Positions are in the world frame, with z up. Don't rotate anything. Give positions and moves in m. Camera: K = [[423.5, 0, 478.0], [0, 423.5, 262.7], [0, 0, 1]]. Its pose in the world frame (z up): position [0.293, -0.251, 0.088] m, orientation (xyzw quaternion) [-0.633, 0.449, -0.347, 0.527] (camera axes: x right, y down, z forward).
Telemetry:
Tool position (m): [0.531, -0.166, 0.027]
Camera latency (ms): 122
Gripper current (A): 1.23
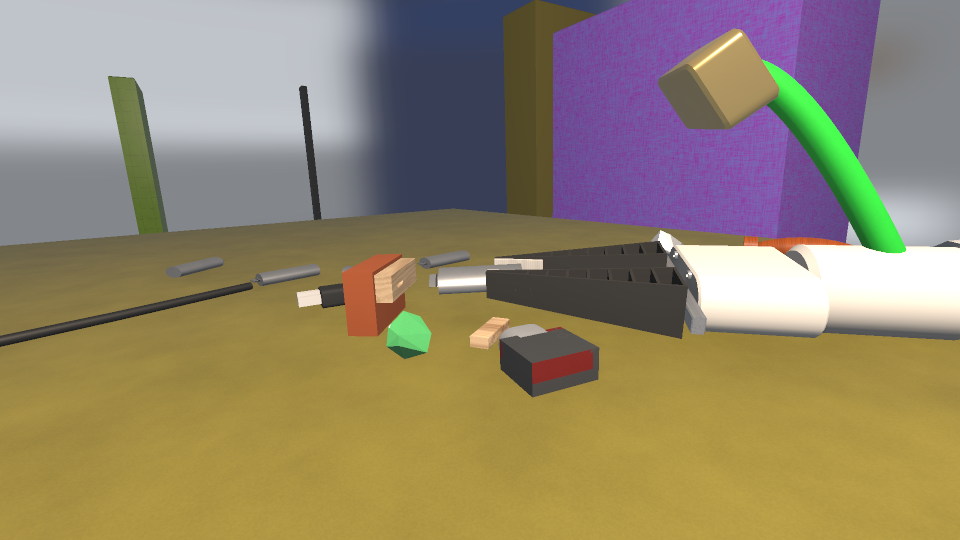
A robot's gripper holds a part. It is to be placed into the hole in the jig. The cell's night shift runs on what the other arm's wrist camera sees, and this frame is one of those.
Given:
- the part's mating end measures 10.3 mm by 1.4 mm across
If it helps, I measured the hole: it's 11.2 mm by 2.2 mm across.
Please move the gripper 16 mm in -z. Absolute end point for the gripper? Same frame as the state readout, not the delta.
[0.531, -0.166, 0.011]
